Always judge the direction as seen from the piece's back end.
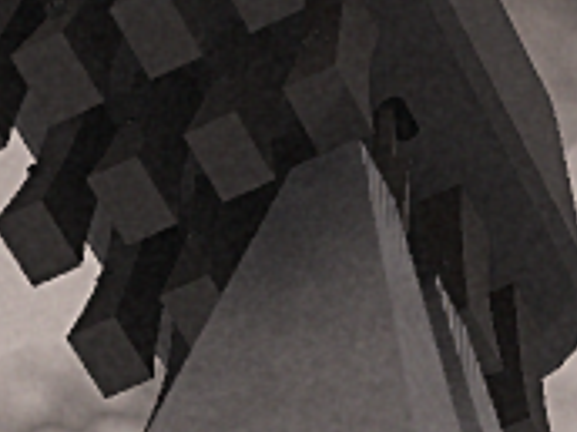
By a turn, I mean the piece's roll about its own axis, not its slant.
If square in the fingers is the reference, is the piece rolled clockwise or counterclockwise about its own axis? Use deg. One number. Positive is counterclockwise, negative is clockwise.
-28
